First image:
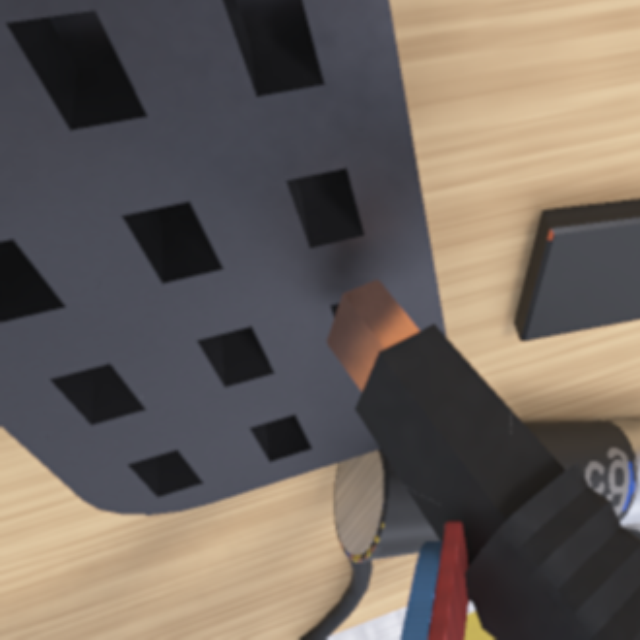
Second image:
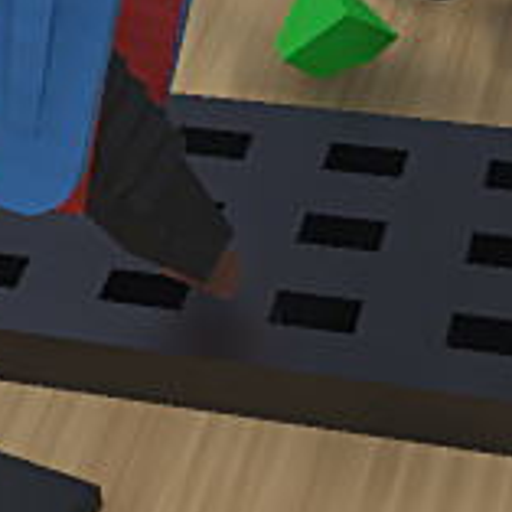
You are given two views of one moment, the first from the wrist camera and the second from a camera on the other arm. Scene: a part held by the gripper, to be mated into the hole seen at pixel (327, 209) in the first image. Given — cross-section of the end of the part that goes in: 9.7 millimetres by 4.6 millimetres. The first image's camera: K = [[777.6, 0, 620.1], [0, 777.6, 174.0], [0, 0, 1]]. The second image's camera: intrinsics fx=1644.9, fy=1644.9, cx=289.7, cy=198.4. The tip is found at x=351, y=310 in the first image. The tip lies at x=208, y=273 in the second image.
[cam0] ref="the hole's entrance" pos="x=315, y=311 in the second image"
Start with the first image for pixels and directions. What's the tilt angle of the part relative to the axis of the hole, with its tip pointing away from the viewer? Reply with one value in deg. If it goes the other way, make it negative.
-10
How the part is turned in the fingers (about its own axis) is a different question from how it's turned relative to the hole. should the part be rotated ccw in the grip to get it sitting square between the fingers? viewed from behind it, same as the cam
yes
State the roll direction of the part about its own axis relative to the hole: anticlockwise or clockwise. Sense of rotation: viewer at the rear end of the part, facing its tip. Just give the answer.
Clockwise
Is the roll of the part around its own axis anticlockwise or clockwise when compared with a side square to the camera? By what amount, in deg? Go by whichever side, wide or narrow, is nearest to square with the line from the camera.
Clockwise, 29 degrees
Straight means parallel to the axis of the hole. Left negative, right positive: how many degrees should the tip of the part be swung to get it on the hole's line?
23°
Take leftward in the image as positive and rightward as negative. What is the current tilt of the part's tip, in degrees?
23°
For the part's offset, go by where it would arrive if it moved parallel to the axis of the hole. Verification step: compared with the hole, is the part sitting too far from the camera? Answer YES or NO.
YES
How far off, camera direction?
14 mm too far from the camera.
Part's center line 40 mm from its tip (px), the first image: x=572, y=600
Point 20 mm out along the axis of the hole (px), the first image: x=356, y=365
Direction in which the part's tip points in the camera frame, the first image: [-0.67, -0.67, 0.32]
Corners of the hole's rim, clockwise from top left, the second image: x=278, y=289, x=364, y=300, x=353, y=334, x=266, y=322
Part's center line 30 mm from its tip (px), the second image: x=105, y=156
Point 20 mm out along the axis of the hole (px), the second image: x=306, y=189
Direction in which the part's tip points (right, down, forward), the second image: [0.34, 0.46, 0.82]
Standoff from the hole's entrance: 4 mm
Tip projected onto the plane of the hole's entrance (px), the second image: x=211, y=295
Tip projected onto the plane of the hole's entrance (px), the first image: x=346, y=285
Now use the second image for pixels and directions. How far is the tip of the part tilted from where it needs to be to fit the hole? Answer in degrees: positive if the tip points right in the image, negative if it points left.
+18°
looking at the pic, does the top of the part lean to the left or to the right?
left
